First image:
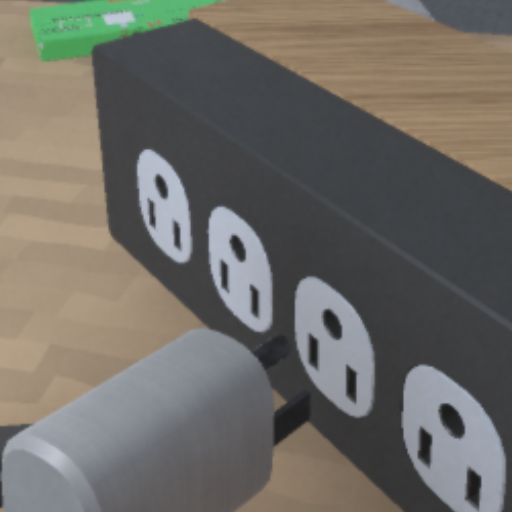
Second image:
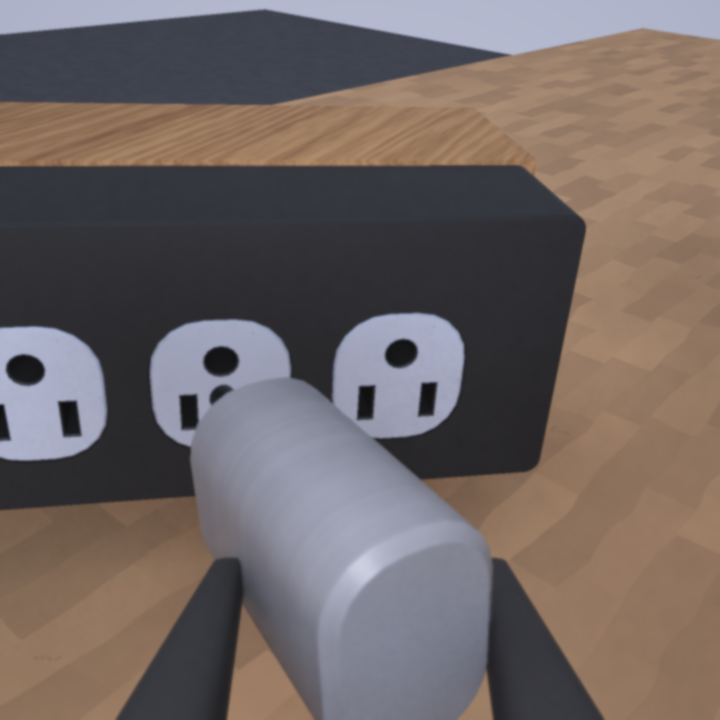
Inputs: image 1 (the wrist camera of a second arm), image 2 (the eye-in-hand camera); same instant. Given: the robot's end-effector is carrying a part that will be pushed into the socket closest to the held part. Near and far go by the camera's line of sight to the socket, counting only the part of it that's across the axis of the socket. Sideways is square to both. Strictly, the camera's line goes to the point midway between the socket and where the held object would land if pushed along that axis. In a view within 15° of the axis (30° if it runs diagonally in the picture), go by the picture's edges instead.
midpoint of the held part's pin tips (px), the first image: (282, 370)
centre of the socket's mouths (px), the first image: (332, 347)
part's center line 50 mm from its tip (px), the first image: (106, 492)
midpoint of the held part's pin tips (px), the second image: (224, 425)
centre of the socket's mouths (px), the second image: (222, 388)
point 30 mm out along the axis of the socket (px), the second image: (229, 487)
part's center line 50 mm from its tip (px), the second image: (360, 585)
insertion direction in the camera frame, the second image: [-0.18, -0.50, 0.85]
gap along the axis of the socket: 12.3 mm
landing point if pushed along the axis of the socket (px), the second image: (222, 388)
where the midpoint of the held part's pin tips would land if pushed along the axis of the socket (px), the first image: (331, 348)

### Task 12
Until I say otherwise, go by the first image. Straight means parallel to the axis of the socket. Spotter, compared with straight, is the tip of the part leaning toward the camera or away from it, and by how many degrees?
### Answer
Away from the camera, 18°

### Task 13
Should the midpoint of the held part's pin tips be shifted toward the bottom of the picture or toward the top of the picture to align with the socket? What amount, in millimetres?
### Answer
0.0 mm

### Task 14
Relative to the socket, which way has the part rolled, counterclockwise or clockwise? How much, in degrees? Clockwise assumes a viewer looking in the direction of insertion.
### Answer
counterclockwise, 3 deg

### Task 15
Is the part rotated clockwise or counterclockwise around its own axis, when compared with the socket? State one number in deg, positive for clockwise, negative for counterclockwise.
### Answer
-3

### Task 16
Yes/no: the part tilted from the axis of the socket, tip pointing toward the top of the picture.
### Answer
yes

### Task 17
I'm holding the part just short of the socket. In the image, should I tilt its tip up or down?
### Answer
Down
